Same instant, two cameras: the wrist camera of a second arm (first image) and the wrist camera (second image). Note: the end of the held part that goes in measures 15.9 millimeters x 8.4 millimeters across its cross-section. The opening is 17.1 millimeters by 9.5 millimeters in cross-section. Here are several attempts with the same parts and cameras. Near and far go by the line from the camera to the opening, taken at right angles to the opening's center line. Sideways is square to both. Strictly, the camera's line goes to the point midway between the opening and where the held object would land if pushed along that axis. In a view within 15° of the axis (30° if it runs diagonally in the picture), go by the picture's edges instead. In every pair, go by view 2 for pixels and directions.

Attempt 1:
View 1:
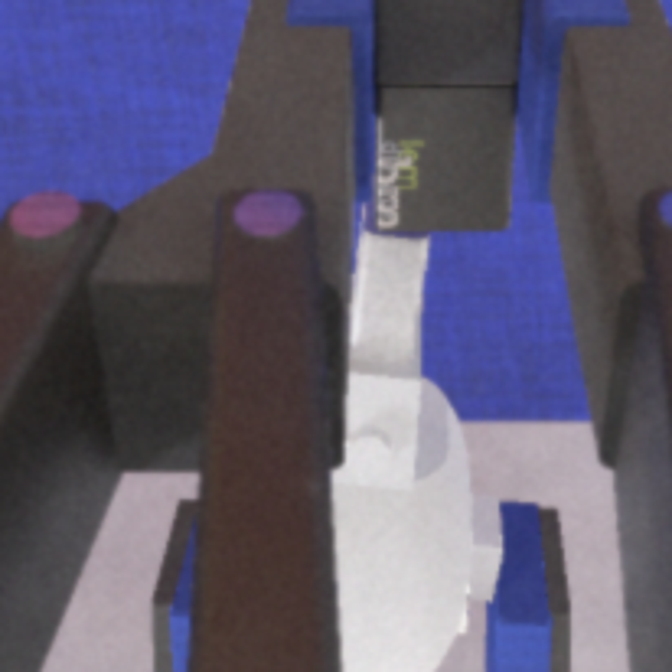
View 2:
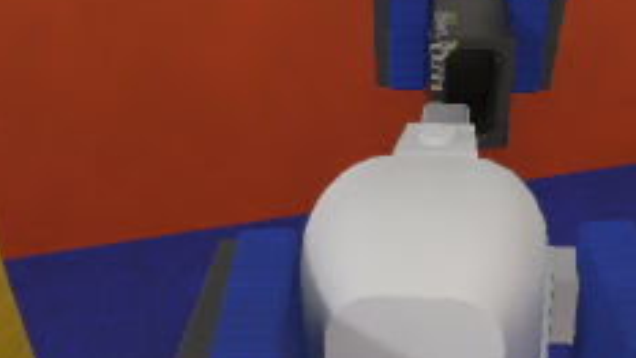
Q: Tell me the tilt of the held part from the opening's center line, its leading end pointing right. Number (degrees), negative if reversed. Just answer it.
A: 5
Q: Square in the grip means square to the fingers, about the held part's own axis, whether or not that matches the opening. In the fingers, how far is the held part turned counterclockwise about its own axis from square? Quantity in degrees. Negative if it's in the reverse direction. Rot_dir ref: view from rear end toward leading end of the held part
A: 0
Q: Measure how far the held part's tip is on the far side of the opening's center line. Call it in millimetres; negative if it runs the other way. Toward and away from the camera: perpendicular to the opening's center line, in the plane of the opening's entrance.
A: 4.3
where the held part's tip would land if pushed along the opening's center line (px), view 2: (443,120)
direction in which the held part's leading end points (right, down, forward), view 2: [0.06, -0.54, 0.84]

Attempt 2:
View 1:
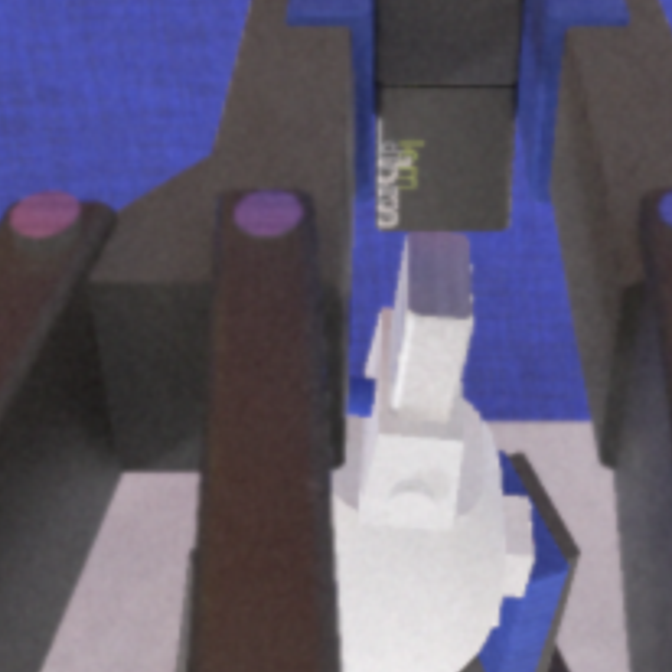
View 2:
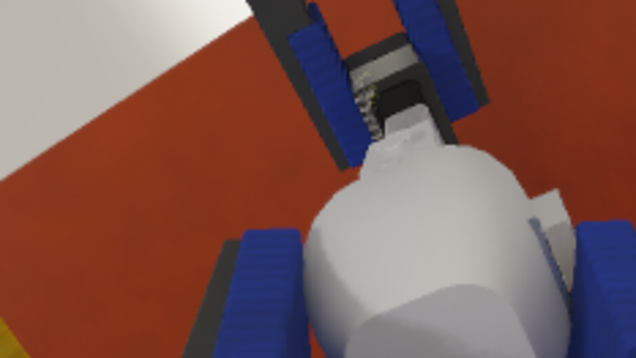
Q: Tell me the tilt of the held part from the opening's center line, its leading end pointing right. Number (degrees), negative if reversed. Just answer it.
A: 7
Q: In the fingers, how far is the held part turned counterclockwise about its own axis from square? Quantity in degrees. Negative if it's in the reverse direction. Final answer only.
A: 23
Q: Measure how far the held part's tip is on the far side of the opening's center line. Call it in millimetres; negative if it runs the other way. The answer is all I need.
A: -0.3
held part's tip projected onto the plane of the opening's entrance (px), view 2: (412,127)
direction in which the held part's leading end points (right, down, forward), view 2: [-0.06, -0.53, 0.85]

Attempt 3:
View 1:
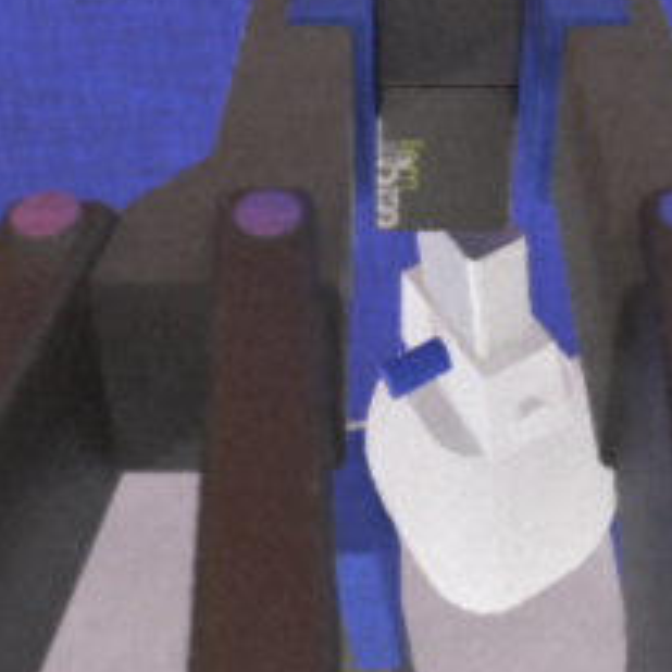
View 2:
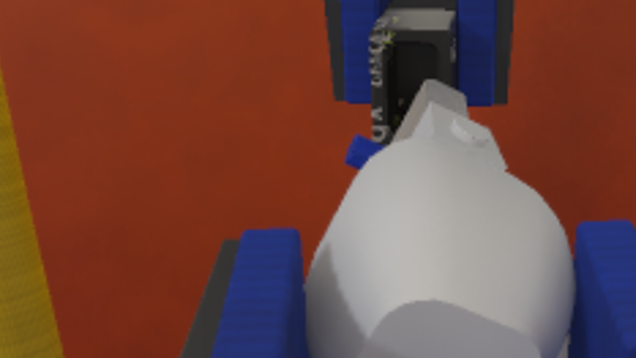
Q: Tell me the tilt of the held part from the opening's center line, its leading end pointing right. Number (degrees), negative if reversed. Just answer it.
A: -9
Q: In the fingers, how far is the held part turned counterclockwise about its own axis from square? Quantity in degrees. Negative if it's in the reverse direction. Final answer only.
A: -27
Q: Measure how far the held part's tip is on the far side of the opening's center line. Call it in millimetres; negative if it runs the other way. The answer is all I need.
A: 1.7
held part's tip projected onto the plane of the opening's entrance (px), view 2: (431,108)
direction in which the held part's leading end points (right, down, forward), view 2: [-0.03, -0.60, 0.80]
